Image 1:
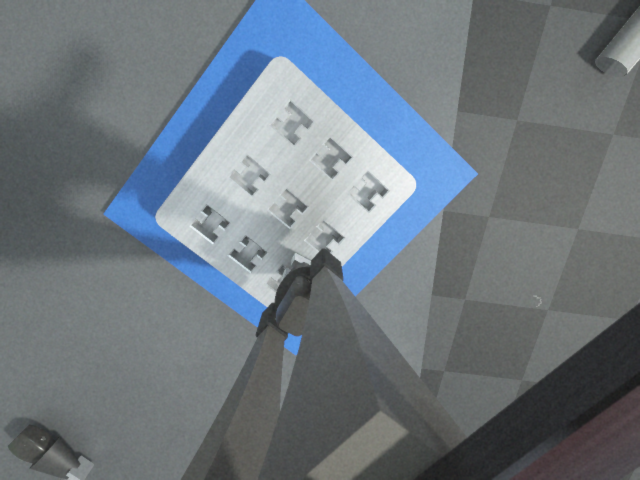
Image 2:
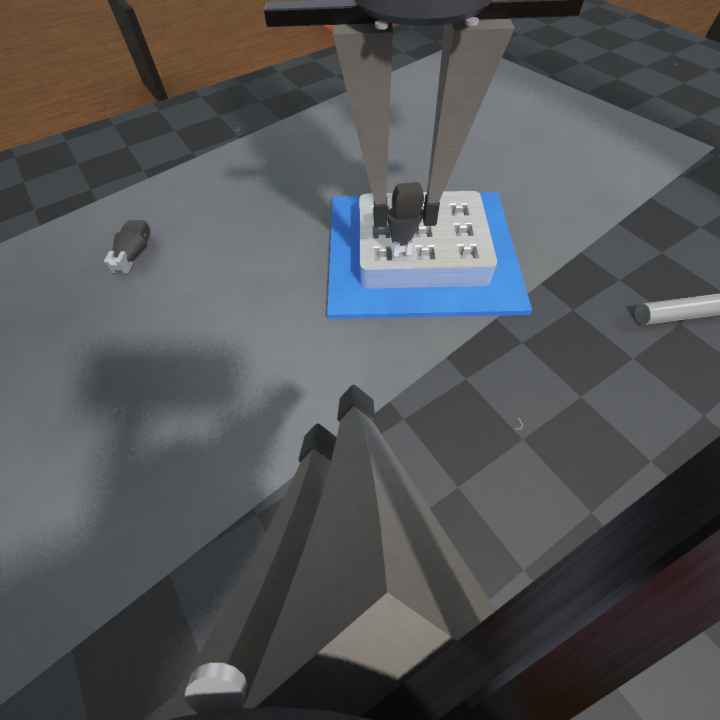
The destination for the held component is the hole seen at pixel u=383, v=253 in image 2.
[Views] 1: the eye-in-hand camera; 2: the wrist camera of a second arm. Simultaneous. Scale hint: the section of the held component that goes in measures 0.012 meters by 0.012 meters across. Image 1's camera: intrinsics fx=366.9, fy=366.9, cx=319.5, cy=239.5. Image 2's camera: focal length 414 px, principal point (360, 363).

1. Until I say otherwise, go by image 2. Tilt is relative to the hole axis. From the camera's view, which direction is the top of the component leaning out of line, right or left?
Right

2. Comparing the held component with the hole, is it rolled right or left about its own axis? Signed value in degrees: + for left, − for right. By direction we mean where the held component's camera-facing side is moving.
-11.1

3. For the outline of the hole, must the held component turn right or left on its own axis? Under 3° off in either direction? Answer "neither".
left

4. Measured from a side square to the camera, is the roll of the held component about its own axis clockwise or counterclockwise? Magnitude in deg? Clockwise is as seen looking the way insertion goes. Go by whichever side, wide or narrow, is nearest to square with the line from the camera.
20.3° counterclockwise

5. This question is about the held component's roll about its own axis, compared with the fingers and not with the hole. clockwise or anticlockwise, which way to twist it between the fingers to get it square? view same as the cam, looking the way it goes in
clockwise

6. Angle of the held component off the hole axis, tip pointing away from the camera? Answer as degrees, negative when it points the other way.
-0.5
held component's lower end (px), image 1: (300, 269)
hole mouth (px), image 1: (284, 282)
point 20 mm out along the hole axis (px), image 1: (280, 302)
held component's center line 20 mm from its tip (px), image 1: (299, 285)
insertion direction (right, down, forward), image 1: [0.00, -0.31, 0.95]
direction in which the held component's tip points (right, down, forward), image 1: [-0.04, -0.26, 0.96]
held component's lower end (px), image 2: (400, 249)
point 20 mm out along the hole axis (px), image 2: (383, 229)
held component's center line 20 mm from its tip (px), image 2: (403, 225)
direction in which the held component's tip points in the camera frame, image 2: [-0.03, 0.53, 0.84]
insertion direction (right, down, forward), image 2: [0.03, 0.53, 0.85]
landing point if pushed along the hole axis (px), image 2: (399, 253)
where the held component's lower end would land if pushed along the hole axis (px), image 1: (300, 266)
